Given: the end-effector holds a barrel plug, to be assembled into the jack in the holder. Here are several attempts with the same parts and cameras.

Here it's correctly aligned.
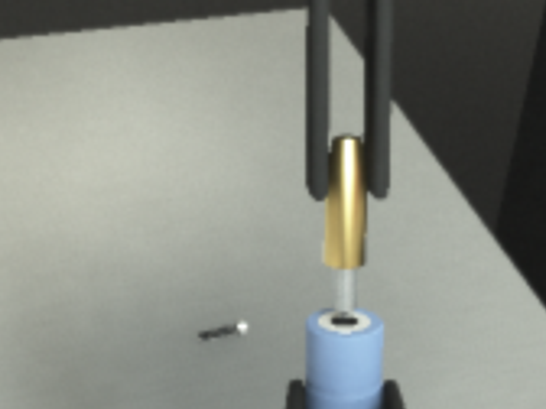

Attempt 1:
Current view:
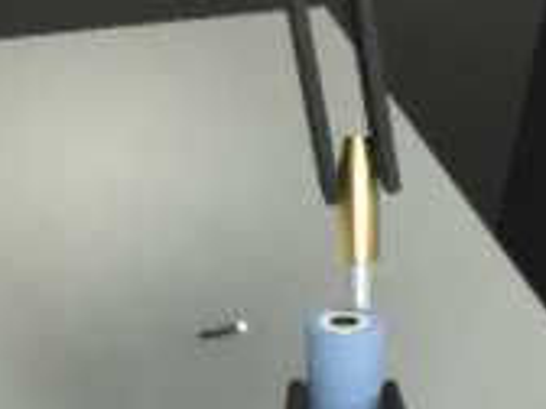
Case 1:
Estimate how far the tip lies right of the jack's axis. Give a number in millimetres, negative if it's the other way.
3
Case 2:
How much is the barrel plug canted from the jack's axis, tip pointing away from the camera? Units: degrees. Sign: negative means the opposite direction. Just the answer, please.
-9.9

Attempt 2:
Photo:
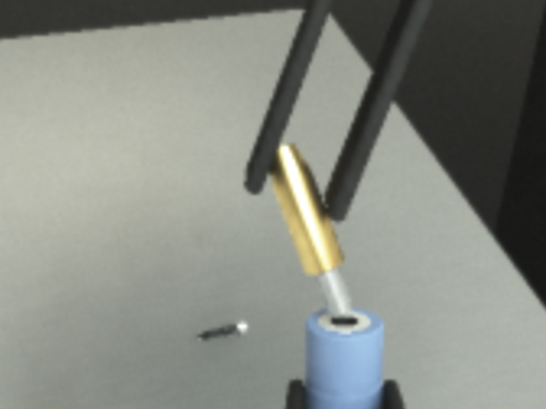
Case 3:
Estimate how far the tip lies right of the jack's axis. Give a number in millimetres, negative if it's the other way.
0
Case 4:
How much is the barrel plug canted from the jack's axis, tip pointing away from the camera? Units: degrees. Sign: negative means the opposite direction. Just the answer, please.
-3.5

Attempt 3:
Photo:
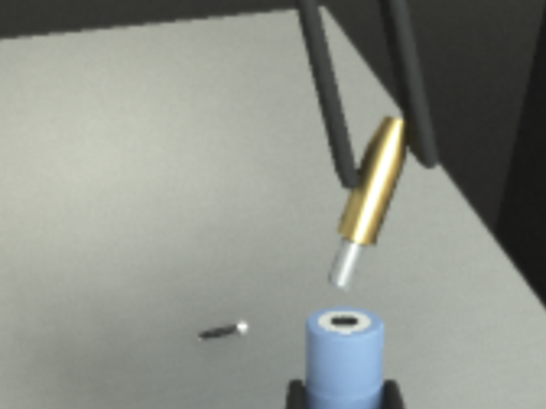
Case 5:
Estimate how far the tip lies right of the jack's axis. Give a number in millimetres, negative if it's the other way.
-1
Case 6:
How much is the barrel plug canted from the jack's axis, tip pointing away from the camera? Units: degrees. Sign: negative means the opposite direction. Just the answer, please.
-9.9

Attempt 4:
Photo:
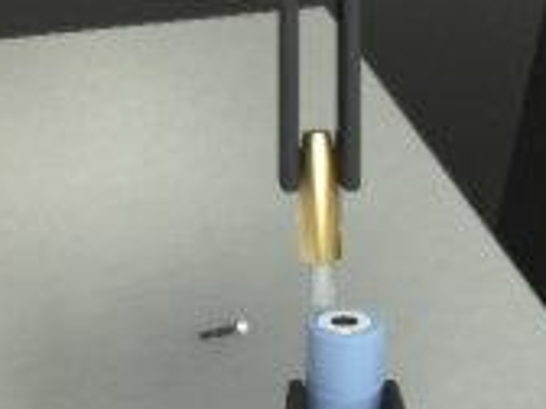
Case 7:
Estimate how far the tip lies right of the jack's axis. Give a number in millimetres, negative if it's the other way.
-5
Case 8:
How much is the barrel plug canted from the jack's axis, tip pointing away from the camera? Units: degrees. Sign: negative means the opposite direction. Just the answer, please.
-0.7

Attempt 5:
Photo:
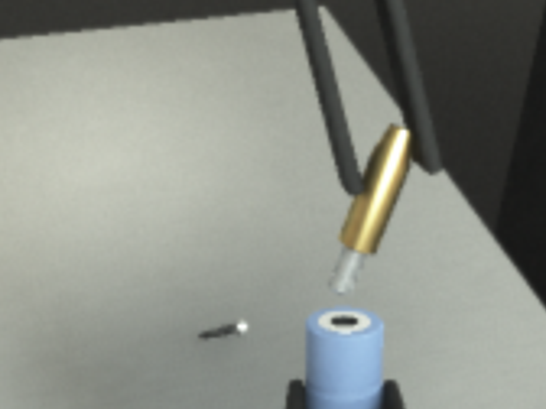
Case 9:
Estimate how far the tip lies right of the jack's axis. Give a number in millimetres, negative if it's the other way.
-1
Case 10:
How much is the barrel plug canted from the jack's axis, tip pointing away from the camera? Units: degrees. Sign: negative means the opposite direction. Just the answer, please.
-2.7

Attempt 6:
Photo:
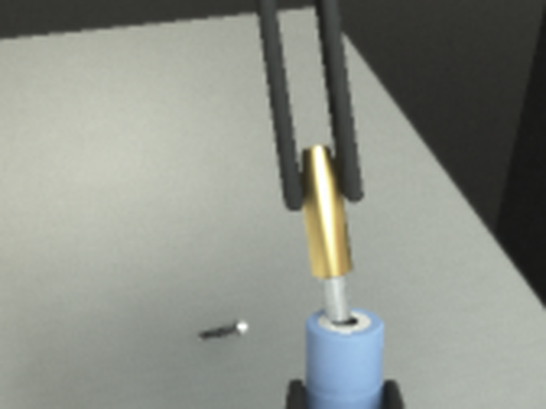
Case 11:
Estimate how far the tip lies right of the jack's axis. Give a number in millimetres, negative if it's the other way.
-1
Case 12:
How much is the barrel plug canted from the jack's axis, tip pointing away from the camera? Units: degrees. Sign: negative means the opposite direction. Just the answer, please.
-3.8

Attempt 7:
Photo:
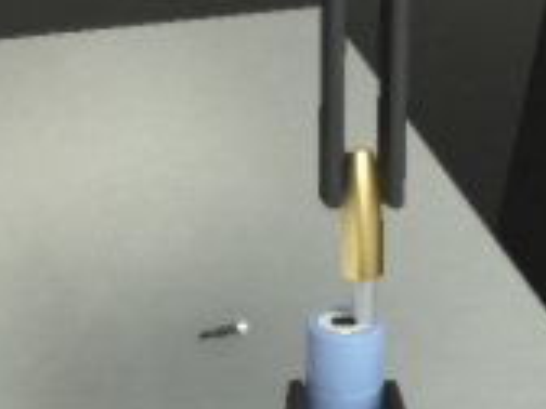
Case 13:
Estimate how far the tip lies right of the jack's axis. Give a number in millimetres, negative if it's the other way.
4
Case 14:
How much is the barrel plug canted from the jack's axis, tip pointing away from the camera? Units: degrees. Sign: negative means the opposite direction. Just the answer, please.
4.6
